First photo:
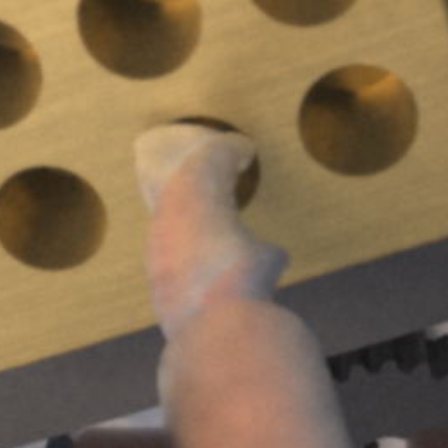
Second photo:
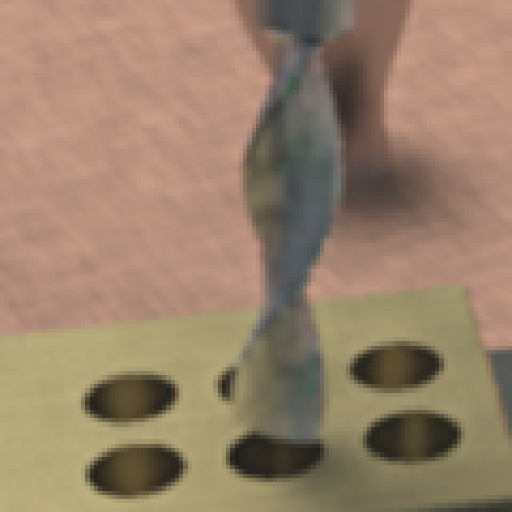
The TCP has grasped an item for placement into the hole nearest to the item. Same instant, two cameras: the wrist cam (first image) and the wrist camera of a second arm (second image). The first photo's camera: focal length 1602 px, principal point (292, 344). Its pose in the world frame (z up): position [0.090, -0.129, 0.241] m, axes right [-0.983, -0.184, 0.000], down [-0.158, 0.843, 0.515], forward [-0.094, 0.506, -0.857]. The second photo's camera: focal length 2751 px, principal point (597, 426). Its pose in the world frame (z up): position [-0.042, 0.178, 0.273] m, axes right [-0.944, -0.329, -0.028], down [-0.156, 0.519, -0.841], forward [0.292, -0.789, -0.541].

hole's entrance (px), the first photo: (200, 171)
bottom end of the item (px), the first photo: (193, 151)
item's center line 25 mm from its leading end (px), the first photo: (213, 243)
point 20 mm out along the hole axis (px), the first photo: (189, 267)
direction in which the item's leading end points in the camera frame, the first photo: [-0.12, -0.41, 0.90]
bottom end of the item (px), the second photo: (276, 426)
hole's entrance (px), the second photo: (275, 453)
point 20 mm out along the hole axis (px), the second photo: (259, 305)
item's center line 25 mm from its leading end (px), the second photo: (288, 232)
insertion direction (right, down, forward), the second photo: [0.03, 0.84, 0.54]
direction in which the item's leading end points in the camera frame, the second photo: [-0.11, 0.88, 0.46]
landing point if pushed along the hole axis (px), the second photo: (277, 439)
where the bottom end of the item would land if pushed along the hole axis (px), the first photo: (194, 143)

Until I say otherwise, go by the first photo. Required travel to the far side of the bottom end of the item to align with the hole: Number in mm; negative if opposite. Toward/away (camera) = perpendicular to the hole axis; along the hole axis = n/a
2.8

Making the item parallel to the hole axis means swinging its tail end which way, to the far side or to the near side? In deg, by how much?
7° to the far side

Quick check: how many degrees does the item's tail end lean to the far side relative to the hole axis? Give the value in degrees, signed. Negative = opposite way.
-7

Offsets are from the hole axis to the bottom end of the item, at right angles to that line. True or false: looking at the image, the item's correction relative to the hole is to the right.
True

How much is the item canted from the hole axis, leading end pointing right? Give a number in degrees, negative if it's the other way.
-6

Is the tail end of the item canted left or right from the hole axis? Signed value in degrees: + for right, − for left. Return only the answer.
6
